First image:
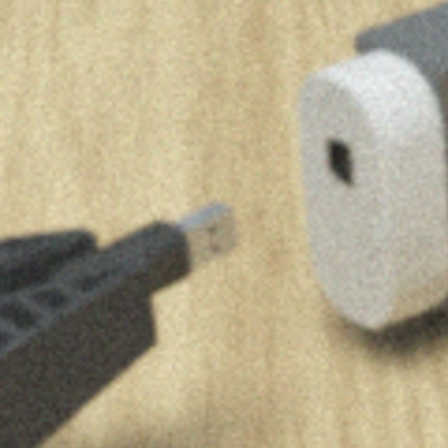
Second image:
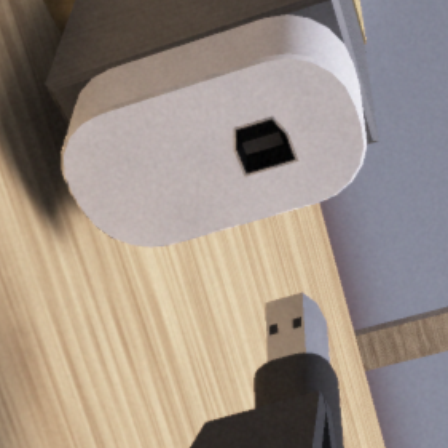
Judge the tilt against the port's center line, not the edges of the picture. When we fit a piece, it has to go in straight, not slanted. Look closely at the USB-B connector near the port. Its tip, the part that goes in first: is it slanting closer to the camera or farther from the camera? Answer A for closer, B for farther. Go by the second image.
A
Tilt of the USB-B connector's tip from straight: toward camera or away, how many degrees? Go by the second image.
Toward, 8°
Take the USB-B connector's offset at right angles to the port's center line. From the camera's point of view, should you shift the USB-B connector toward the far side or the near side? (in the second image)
The near side
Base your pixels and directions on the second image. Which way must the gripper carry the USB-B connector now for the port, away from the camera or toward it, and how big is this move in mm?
Toward the camera, 8.0 mm.
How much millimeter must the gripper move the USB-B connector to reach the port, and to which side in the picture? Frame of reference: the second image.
4.6 mm to the left
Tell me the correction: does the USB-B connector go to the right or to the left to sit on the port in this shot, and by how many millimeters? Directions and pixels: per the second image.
To the left, 4.6 millimeters
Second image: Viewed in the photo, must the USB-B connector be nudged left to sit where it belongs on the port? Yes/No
Yes
